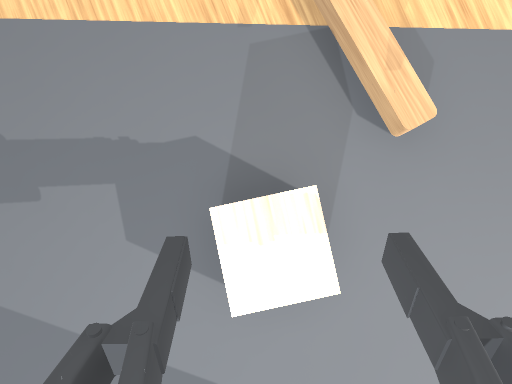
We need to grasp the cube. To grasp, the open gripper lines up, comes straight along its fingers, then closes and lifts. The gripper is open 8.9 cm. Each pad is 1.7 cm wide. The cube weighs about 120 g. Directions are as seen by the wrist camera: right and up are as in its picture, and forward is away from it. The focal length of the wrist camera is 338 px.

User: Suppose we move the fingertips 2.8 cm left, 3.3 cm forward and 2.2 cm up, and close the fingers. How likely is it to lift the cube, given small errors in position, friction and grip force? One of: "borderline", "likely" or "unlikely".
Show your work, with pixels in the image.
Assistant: Open fingertips: [151, 200] and [312, 197]
Their height above the table: 5.0 cm
Way in: a finger hits the cube at [325, 226].
Answer: unlikely

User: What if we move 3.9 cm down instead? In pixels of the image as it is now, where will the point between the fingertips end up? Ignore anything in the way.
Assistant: [287, 334]

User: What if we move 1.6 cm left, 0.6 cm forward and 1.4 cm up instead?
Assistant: [253, 217]

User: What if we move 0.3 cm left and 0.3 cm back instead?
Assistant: [281, 250]
